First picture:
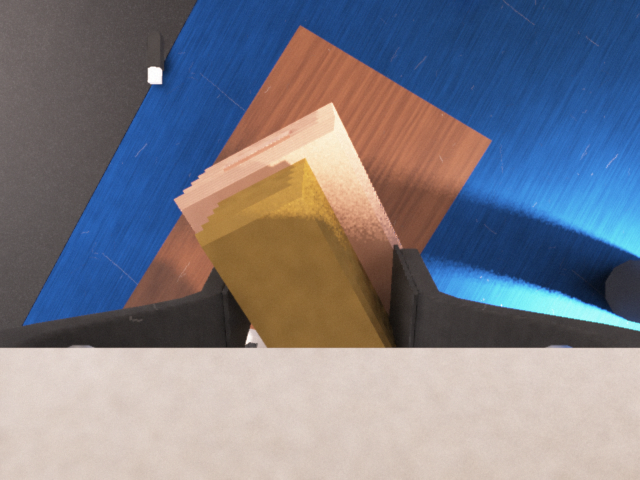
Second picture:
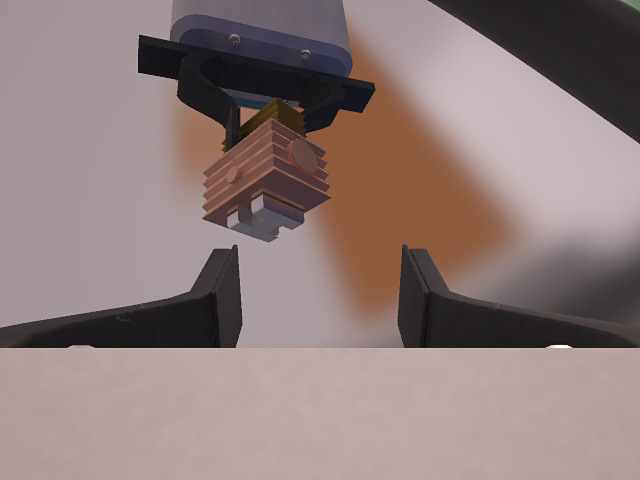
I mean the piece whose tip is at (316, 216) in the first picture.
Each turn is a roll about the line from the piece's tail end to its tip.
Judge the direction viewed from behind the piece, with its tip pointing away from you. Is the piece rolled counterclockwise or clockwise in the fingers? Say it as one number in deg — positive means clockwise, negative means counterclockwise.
-27

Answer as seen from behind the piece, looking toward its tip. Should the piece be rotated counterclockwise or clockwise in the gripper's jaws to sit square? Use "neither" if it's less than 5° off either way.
clockwise
